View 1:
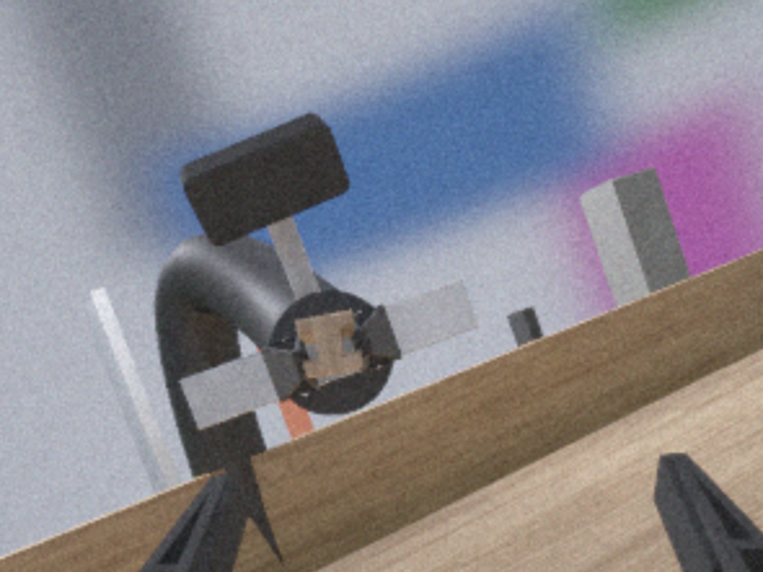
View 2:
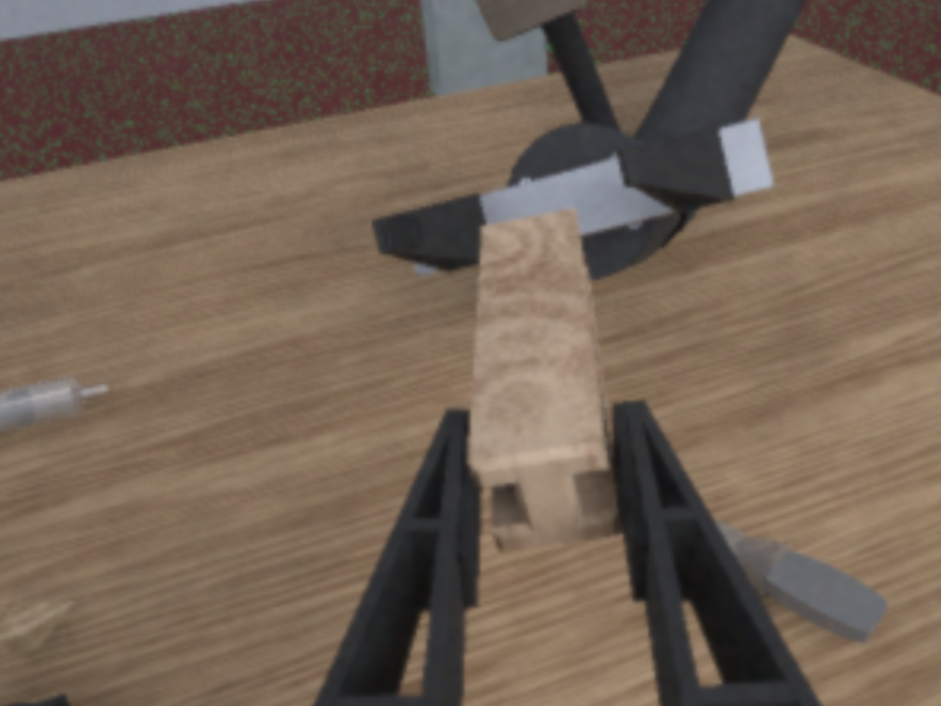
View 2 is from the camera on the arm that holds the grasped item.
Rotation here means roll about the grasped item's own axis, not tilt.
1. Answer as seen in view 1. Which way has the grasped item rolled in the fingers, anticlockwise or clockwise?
clockwise
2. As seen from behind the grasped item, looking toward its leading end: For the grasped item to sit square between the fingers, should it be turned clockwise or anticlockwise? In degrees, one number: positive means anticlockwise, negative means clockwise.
-9
